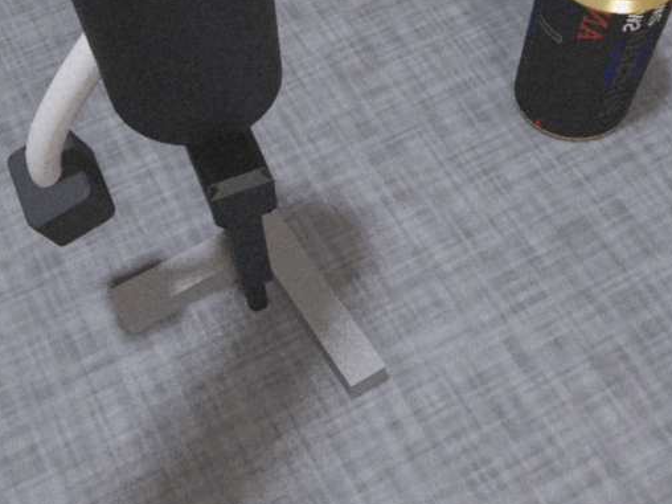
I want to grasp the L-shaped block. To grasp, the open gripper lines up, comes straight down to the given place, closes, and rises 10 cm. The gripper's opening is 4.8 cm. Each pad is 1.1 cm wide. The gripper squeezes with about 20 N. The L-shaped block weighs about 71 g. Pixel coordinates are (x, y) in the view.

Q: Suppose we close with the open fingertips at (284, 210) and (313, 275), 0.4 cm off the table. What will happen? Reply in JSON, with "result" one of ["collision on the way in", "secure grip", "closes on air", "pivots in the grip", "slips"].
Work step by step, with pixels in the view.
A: Way in: a finger hits the L-shaped block at (307, 271).
Answer: {"result": "collision on the way in"}
